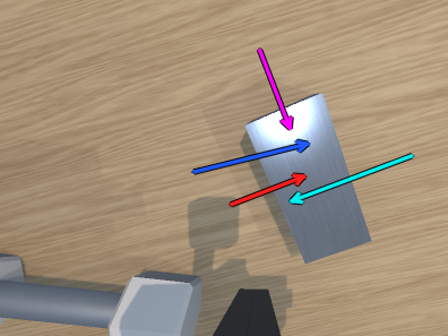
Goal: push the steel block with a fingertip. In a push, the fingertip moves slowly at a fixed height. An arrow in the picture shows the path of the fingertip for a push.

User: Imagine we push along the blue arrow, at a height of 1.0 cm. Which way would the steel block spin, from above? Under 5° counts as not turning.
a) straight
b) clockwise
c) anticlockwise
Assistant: b

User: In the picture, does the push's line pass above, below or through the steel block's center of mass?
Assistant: Above it

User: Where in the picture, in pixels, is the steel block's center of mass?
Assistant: (309, 179)

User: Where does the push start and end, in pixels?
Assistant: From (194, 171) to (307, 143)
